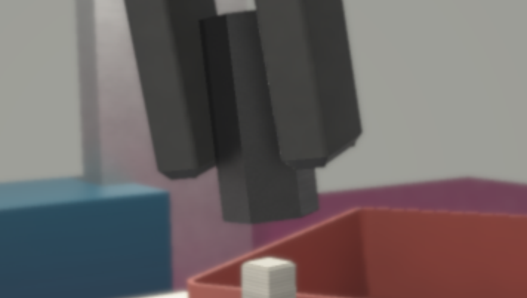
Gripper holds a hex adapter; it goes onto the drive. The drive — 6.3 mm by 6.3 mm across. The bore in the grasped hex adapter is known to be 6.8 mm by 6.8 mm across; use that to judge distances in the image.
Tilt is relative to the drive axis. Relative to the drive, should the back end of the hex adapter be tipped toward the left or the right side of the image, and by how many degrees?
Toward the right side, 6 degrees

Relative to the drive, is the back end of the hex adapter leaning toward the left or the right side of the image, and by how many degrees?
Toward the left side, 6 degrees

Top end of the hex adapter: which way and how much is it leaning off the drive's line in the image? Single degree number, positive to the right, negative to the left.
-6°

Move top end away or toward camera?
toward

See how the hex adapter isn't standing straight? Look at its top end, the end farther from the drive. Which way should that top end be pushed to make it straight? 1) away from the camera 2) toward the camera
2

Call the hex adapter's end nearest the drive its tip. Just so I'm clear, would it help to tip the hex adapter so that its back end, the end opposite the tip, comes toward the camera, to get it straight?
Yes
